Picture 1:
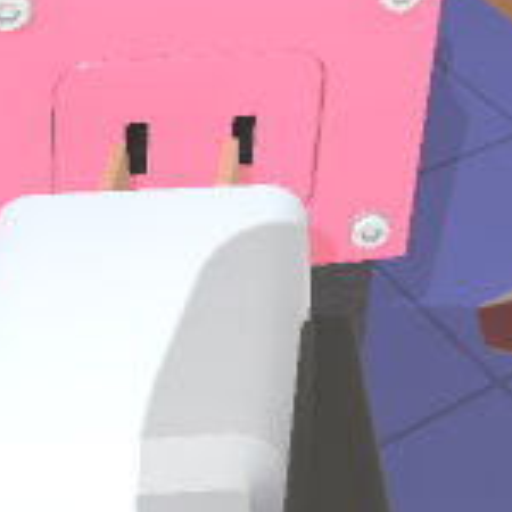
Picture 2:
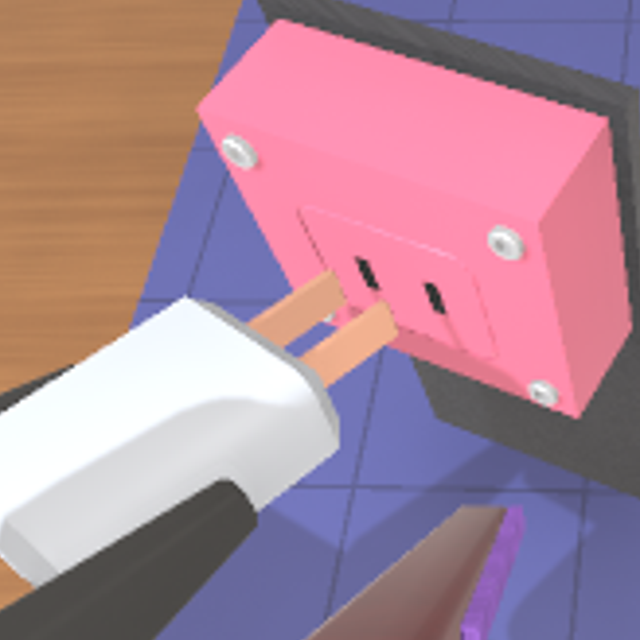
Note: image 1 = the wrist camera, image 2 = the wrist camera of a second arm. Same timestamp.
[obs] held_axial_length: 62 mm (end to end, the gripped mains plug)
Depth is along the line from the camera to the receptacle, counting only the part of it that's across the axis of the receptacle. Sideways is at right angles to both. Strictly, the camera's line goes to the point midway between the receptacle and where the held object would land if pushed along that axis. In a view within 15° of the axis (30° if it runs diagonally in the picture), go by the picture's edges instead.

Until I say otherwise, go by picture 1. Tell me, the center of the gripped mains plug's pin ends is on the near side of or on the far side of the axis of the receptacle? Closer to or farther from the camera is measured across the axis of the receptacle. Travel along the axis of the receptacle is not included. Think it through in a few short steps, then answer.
Picture 1: tip at (178, 162), receptacle at (189, 145)
Picture 2: tip at (365, 300), receptacle at (401, 286)
Let g be the gap along the axis, d the offset away from picture 1's camera, and s the offset to the right in picture 1
s ≈ -1.8 mm
In picture 1 it looks 1.6 mm out along the axis: 0.61 g + 0.79 d + 0.01 s = 1.6
In picture 2 it looks 5.1 mm out along the axis: 0.89 g + 0.3 d - 0.33 s = 5.1
Solving: g = 5.9 mm, d = -2.5 mm
Final answer: near side
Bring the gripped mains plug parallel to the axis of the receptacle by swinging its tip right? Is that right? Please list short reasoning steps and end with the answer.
Tip at (178, 162)
50 mm back along its center line: (110, 452)
If it were straight, that would be at (254, 500)
The difference has a component of 127.9 px left
At about 11.84 px/mm, that's 127.9 / 11.84 = 10.8 mm
Its tail end leans asin(10.8 / 50) = 12° that way, so its tip points right
Final answer: no
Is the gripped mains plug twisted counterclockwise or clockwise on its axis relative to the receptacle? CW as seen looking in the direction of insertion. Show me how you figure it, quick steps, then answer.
Across its tip, its midline runs from (115, 165) to (239, 160)
Matched to the receptacle, that would run from (115, 159) to (239, 166)
So it's rolled about 7° counterclockwise
Final answer: counterclockwise
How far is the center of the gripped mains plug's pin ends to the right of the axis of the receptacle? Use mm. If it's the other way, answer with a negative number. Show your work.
Tip at (178, 162), receptacle at (189, 145)
Gap along the axis ≈ 5.9 mm
Pushed straight in, it lands at (171, 132)
Its miss has a component of 15.4 px left
Scale that way ≈ 8.61 px/mm
Offset = 15.4 / 8.61 = 1.8 mm
Final answer: -1.8
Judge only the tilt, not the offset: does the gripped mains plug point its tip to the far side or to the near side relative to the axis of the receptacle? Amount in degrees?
far side, 11°
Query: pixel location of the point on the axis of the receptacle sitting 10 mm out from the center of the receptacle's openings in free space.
(202, 197)
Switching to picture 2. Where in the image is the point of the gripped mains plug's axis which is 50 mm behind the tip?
(82, 498)
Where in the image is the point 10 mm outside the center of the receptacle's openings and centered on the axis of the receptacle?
(367, 332)
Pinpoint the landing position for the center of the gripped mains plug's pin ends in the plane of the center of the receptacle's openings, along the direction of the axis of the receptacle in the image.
(385, 273)
